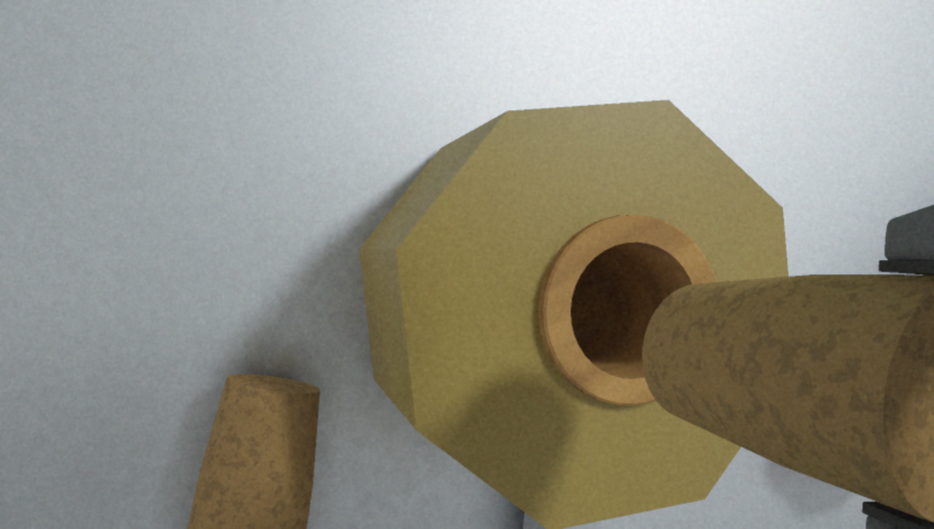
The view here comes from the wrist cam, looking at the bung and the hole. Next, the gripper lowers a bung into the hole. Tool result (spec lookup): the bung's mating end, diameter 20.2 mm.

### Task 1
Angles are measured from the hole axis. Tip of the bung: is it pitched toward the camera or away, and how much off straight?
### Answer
Toward, 11°
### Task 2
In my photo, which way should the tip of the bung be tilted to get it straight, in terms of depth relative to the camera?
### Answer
Away from the camera
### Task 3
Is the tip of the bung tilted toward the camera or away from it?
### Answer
toward
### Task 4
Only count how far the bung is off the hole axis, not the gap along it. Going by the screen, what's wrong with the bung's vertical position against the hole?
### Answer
It's low
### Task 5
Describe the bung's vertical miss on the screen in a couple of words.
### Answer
Too far down
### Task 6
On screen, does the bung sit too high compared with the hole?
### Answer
No
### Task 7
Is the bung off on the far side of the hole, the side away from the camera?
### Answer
No
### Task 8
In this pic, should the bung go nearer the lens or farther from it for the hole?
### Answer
Farther
